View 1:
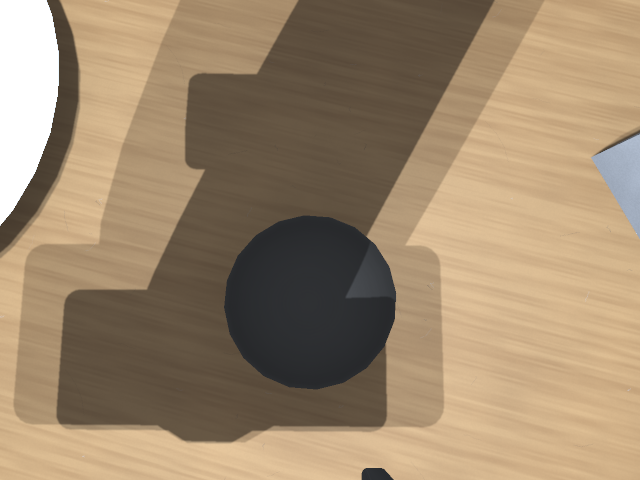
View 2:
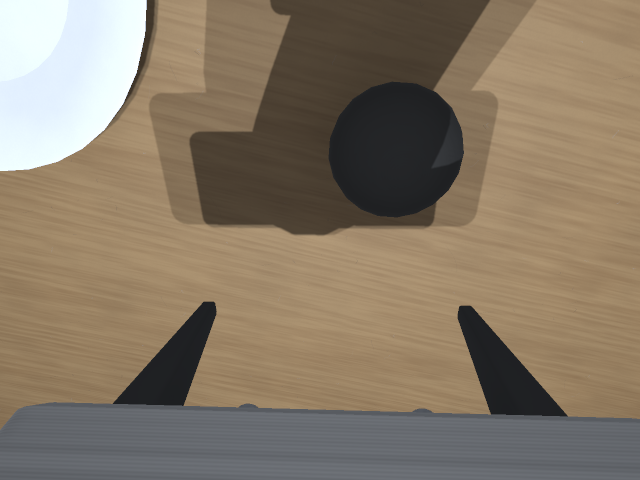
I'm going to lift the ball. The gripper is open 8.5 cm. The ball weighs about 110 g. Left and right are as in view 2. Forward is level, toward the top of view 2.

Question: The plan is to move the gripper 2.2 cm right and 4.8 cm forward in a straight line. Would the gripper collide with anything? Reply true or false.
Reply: false
